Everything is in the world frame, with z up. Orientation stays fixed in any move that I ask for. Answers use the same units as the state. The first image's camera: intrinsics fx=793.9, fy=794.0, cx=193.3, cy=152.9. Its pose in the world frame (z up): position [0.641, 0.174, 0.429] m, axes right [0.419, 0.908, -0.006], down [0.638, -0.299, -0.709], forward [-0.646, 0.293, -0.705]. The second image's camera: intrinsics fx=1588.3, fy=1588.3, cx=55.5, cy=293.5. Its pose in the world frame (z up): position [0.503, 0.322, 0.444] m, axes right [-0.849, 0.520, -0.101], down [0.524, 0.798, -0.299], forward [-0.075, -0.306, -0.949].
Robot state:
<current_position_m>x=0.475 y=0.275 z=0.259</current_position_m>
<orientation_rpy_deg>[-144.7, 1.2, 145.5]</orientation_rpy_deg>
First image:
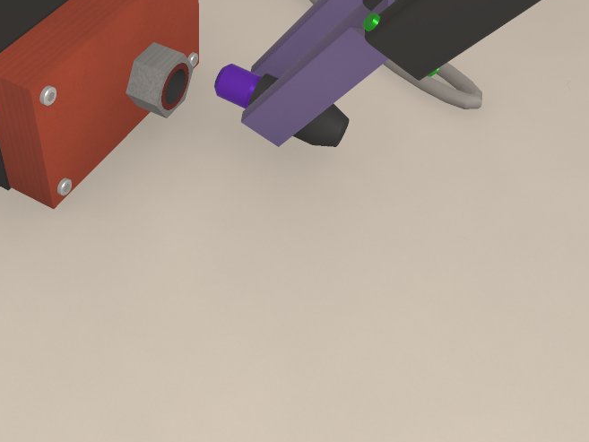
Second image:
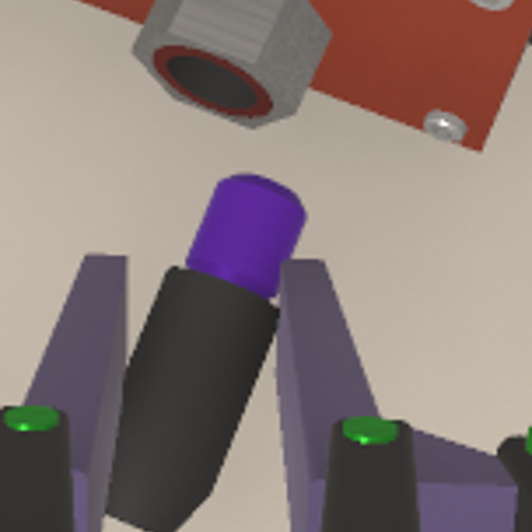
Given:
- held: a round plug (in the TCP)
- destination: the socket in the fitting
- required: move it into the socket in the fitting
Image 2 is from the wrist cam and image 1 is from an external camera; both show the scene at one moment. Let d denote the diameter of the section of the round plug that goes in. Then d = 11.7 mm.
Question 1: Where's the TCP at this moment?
x=0.475 y=0.275 z=0.259

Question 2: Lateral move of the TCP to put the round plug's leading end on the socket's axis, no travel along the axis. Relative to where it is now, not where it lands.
x=0.006 y=-0.010 z=0.000
